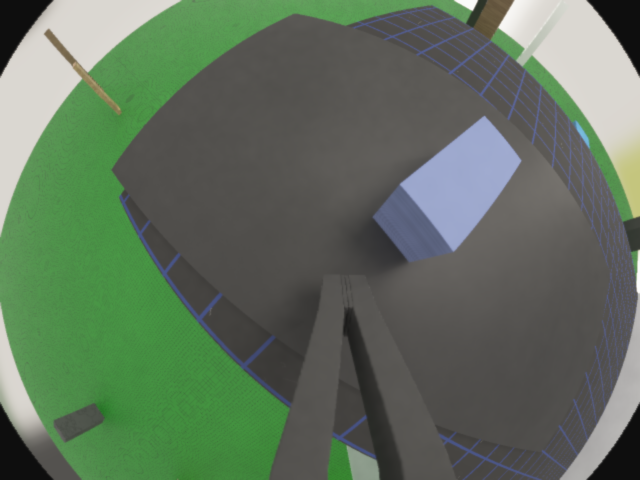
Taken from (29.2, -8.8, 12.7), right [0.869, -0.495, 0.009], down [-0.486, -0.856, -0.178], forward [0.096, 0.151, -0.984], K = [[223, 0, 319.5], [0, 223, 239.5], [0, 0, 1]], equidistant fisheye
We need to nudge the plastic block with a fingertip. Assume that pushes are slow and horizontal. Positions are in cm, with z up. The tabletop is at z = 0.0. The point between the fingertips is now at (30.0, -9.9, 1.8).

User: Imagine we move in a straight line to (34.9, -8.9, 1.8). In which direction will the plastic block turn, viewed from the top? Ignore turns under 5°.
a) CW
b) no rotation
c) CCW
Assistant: b
